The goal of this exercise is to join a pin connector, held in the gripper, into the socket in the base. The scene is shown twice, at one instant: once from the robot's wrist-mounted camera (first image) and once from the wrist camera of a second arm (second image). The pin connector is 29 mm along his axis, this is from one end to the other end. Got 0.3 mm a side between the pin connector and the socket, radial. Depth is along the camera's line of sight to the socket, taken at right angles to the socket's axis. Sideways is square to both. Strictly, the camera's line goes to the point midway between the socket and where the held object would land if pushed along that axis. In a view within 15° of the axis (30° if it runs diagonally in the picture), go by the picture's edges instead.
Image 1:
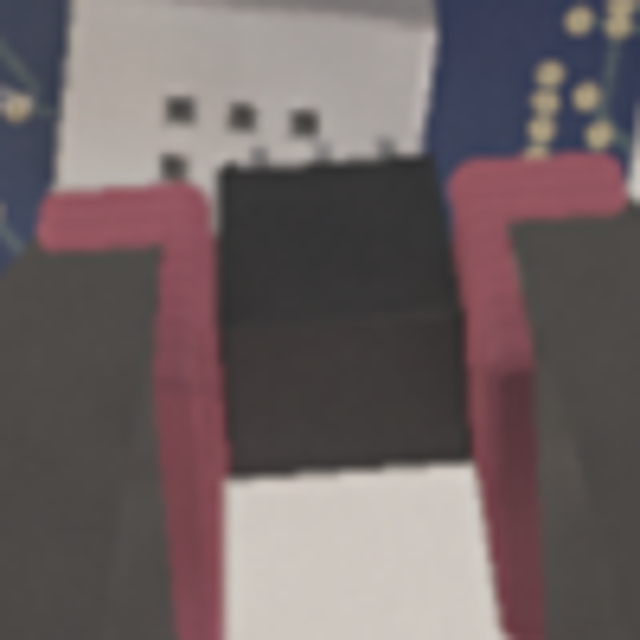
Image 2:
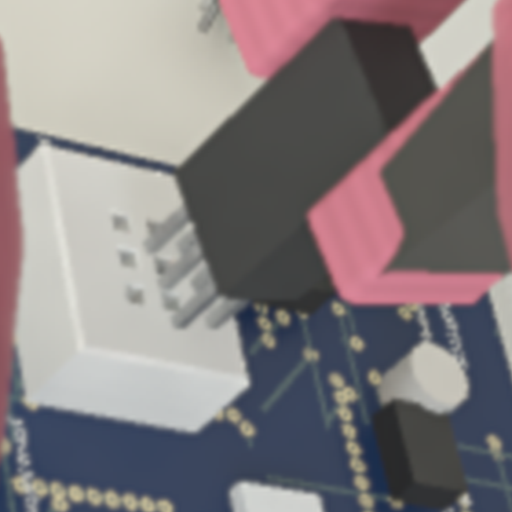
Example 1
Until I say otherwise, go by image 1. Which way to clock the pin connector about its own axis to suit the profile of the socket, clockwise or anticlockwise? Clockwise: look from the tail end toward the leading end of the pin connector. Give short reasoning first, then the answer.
Across its leading end, its midline runs from (251, 187) to (397, 176)
Matched to the socket, that would run from (251, 173) to (396, 189)
So it's rolled about 11° anticlockwise
So: clockwise

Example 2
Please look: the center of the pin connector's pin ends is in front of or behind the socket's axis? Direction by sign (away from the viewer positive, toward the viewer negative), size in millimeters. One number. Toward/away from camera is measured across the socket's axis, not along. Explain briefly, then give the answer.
Image 1: leading end at (324, 181), socket at (239, 147)
Image 2: leading end at (179, 285), socket at (147, 261)
Let g be the gap along the axis, d the offset away from image 1's camera, and s the offset to the right in image 1
s ≈ 4.6 mm
In image 1 it looks 1.9 mm out along the axis: 0.35 g + 0.94 d - 0.04 s = 1.9
In image 2 it looks 0.5 mm out along the axis: 0.76 g - 0.53 d - 0.39 s = 0.5
Solving: g = 3.6 mm, d = 0.9 mm
So: 0.9

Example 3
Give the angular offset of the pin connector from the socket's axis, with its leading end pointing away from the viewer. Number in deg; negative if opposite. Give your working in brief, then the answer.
Leading end at (324, 181)
20 mm back along its center line: (338, 322)
If it were straight, that would be at (333, 327)
The difference has a component of 4.9 px toward the viewer
At about 18.68 px/mm, that's 4.9 / 18.68 = 0.3 mm
Its tail end leans asin(0.3 / 20) = 1° that way, so its leading end points away from the viewer
So: 1
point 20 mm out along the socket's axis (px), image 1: (238, 286)
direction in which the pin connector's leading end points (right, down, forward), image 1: [-0.01, -0.37, 0.93]
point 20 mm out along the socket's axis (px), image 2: (286, 123)
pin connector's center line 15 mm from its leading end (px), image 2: (289, 185)
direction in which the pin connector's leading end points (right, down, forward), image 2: [-0.56, 0.56, 0.61]
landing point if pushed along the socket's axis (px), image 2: (155, 309)
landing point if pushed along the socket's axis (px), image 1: (322, 158)
